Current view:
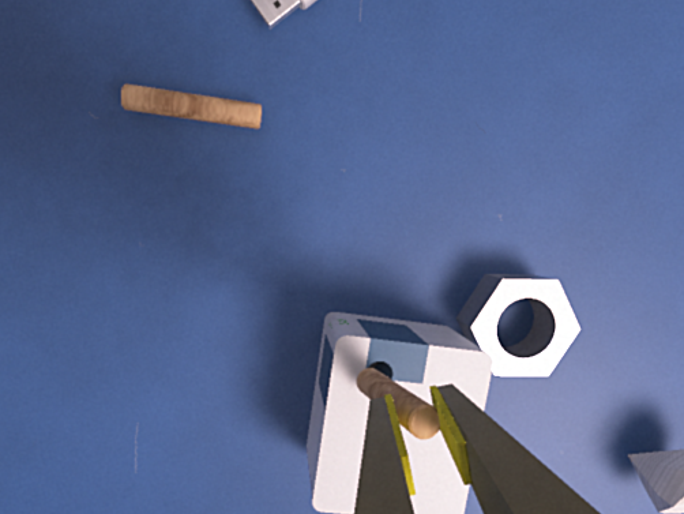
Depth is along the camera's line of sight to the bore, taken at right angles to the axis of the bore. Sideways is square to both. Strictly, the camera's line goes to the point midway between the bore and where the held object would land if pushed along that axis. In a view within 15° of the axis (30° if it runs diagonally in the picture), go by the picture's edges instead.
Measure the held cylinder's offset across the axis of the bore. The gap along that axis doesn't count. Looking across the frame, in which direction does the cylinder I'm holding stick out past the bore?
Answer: To the left.
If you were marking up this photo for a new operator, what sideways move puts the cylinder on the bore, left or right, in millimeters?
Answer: Right, 3.5 mm
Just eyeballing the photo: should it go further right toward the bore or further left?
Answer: It should go further right.
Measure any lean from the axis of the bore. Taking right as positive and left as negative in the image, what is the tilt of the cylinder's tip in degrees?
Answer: -9°
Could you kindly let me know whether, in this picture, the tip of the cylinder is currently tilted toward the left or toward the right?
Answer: The tip is tilted toward the left.
